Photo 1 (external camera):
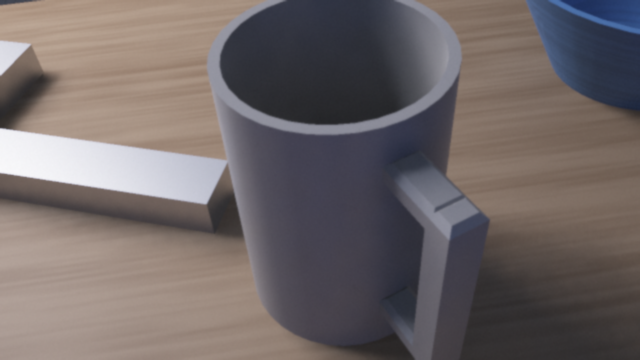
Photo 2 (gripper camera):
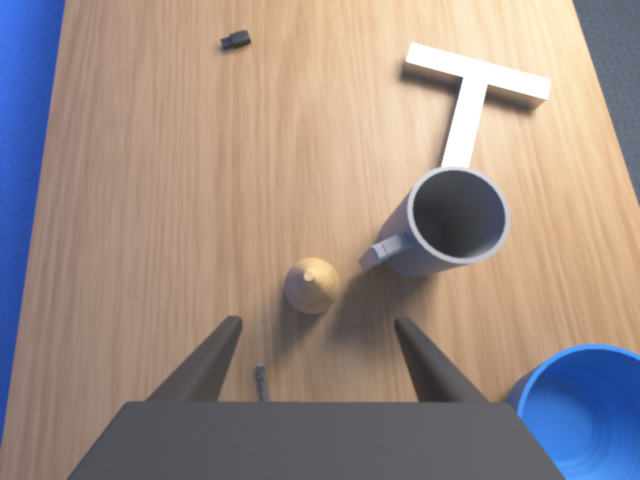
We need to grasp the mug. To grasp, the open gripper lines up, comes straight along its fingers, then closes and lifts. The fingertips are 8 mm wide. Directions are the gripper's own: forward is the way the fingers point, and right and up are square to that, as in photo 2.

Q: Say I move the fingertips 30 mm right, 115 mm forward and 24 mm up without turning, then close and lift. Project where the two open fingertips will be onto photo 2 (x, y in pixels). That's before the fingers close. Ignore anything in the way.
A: (315, 213) and (399, 213)

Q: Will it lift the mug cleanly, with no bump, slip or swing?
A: No

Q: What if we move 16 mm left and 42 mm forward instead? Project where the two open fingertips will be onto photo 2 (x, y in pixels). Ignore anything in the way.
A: (232, 280) and (347, 281)

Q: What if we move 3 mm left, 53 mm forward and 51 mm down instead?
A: (263, 342) and (363, 343)

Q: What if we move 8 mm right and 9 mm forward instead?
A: (264, 312) and (407, 312)

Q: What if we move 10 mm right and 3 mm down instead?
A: (265, 328) and (415, 329)

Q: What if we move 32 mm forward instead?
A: (257, 288) and (379, 289)

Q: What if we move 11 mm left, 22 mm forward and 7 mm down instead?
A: (232, 309) and (360, 310)

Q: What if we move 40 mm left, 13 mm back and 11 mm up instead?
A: (126, 318) and (300, 318)

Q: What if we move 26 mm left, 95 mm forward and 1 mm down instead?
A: (240, 250) and (328, 251)
